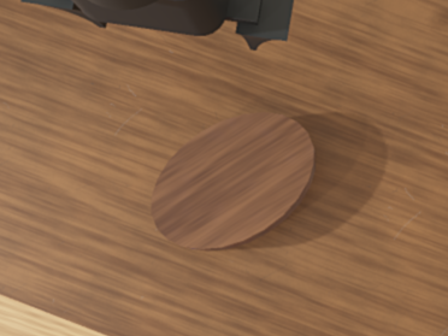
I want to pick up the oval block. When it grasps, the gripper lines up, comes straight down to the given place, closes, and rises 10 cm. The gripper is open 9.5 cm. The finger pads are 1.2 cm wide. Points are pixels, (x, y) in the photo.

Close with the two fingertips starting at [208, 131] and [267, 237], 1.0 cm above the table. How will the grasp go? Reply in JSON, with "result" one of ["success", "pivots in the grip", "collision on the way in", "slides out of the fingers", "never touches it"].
{"result": "success"}
